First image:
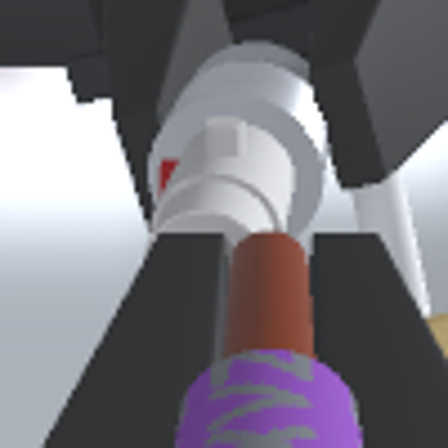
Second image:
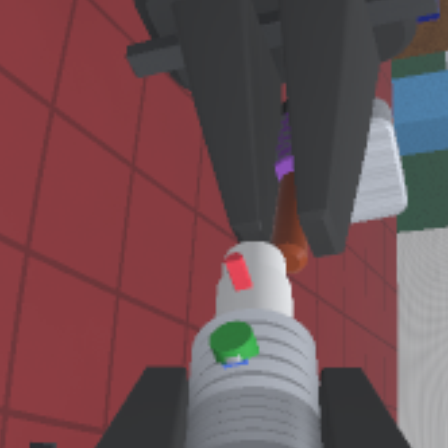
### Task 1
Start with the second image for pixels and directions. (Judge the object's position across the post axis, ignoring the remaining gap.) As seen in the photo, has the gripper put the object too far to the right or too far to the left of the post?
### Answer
It has put it too far to the left.
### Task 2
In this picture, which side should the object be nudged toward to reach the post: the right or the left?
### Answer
It should be nudged toward the right.
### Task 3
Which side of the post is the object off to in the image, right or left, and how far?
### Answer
Left, 6.6 mm
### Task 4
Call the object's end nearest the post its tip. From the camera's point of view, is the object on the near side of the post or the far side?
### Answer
The far side.
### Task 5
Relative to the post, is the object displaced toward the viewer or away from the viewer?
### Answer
Away from the viewer
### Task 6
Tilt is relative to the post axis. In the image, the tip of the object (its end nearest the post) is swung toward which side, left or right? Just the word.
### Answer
left
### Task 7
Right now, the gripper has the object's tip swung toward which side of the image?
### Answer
Left
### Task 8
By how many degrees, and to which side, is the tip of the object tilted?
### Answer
5° to the left
